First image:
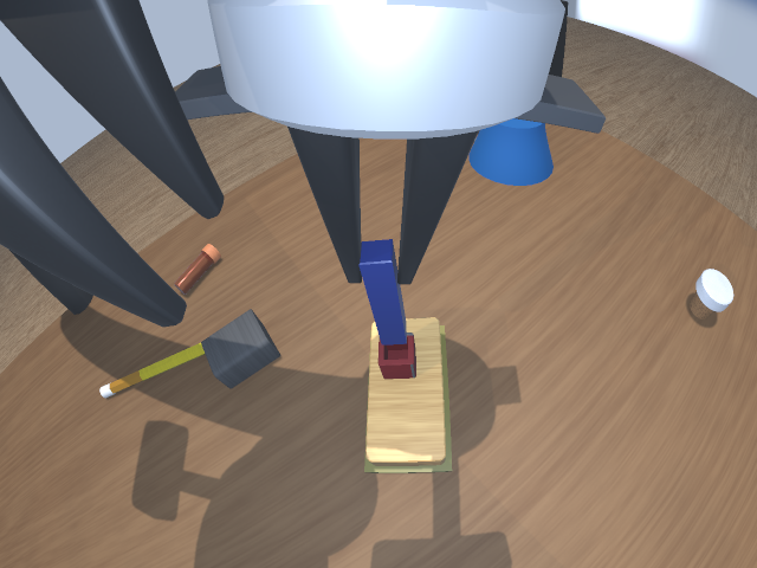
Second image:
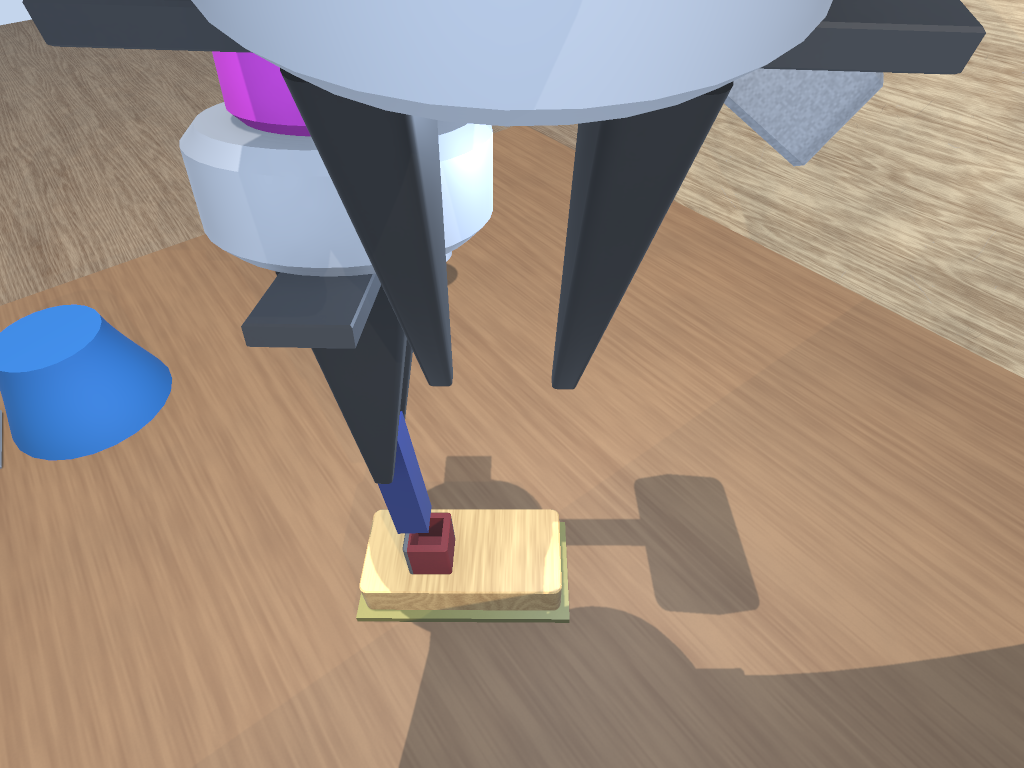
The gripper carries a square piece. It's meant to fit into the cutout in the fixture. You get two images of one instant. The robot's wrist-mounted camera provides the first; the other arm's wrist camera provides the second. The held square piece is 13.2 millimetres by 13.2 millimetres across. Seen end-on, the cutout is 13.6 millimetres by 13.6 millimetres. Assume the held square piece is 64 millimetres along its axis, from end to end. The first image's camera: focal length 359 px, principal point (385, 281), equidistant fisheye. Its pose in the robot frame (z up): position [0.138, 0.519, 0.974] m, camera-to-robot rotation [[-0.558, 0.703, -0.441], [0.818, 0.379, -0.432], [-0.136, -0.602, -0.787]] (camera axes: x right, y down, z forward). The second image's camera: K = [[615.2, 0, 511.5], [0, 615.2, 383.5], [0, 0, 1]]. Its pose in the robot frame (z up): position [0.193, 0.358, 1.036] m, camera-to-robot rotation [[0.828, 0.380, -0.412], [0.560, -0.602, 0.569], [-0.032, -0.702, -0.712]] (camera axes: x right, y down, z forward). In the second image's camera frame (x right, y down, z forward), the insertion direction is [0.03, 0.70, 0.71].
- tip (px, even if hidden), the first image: (394, 334)
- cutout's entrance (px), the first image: (396, 348)
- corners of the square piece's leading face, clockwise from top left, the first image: (383, 325), (405, 324), (405, 343), (383, 344)
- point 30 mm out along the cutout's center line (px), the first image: (389, 320)
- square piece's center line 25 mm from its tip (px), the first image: (388, 307)
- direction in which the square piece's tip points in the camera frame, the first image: [0.14, 0.64, 0.76]
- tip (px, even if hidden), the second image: (415, 520)
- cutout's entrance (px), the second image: (427, 531)
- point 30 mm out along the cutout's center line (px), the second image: (417, 492)
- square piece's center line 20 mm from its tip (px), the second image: (405, 494)
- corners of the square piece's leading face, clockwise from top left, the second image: (403, 509), (430, 508), (427, 532), (399, 533)
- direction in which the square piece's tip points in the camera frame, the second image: [0.08, 0.70, 0.71]
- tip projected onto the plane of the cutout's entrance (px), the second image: (417, 531)
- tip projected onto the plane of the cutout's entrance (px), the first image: (396, 341)
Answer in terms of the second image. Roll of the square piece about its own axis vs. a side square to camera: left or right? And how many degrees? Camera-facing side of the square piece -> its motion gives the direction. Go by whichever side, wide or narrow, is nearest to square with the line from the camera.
23.2 deg left
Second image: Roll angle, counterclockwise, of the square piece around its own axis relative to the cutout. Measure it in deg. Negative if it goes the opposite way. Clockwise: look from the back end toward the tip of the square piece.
0.5
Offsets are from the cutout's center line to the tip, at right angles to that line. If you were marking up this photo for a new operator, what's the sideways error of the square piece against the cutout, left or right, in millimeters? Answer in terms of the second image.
Left, 3.9 mm
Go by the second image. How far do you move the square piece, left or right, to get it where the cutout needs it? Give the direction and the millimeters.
3.9 mm right
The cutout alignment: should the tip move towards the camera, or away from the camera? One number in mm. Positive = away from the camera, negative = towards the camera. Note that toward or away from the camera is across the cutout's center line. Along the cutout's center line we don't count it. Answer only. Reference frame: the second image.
-1.4
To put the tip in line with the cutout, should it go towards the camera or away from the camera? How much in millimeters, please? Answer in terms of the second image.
1.4 mm towards
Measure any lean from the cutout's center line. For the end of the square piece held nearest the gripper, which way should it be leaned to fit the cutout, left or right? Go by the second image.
right
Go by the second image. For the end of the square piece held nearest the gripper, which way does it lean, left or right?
left
